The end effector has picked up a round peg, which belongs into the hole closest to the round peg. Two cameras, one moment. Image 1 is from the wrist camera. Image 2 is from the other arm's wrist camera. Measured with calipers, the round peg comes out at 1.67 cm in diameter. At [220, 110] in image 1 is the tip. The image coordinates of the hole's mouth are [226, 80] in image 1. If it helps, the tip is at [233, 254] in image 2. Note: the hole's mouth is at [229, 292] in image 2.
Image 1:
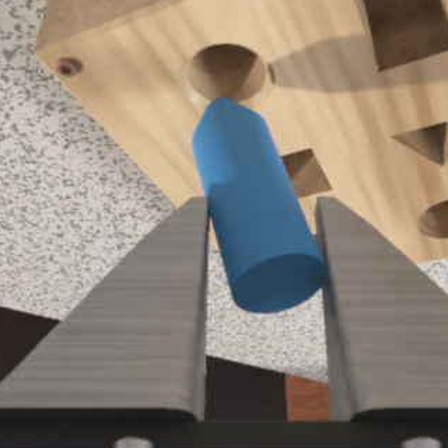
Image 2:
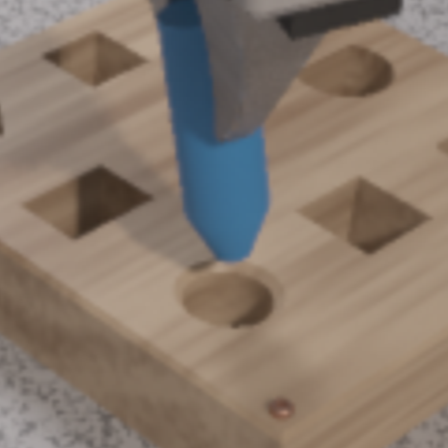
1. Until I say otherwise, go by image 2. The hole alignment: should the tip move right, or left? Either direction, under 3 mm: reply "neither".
neither
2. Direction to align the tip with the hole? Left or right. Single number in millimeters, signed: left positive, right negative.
-0.1
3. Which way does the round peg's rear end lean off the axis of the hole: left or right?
Left
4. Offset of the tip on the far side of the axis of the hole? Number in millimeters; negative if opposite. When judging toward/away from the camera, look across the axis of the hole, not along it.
-1.5
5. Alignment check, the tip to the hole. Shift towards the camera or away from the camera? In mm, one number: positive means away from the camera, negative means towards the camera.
1.5
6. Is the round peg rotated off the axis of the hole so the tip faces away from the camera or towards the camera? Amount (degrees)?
Towards, 8.2°
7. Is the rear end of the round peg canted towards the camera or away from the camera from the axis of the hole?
Away
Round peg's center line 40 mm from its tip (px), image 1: [267, 248]
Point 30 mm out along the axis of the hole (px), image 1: [225, 184]
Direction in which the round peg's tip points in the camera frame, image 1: [-0.23, -0.72, 0.66]
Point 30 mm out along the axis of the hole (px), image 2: [245, 162]
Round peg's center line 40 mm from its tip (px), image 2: [207, 54]
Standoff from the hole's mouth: 10.3 mm
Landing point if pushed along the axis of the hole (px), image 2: [228, 296]
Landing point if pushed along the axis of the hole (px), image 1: [221, 78]
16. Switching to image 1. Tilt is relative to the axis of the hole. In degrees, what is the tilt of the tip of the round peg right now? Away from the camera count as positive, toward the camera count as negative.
+8.6°
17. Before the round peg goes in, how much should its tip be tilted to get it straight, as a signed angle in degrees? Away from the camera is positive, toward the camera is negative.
-8.6°
